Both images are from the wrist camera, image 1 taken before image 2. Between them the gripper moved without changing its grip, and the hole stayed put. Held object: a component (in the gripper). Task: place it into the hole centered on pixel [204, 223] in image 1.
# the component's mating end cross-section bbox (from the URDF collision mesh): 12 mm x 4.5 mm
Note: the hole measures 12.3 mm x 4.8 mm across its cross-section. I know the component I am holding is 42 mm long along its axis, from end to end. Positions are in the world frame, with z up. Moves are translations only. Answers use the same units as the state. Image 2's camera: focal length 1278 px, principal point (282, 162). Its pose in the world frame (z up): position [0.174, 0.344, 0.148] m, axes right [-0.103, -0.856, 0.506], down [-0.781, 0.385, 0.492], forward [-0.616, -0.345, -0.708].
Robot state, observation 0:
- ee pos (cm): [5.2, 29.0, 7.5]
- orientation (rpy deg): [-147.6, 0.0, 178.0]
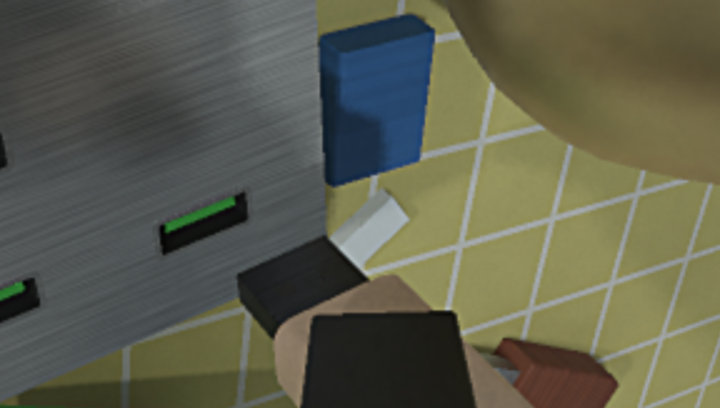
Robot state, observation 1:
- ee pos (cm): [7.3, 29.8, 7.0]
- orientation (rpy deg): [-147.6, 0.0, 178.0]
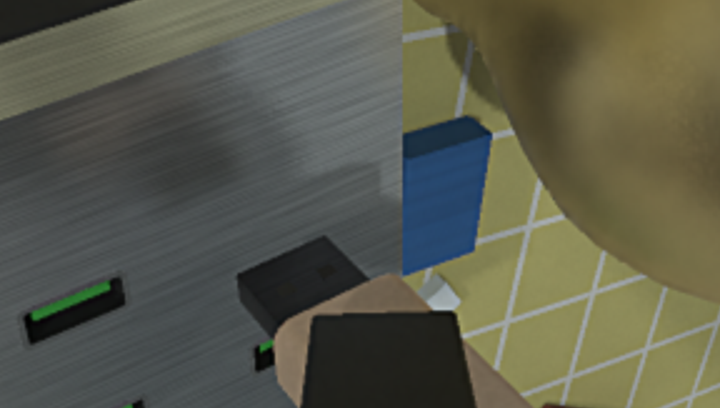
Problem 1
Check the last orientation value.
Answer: [-147.6, 0.0, 178.0]

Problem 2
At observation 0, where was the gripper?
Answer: [5.2, 29.0, 7.5]

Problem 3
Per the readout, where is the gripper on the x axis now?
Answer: 7.3

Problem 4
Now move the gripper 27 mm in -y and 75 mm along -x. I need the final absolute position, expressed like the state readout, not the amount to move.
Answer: [-0.2, 27.1, 7.0]
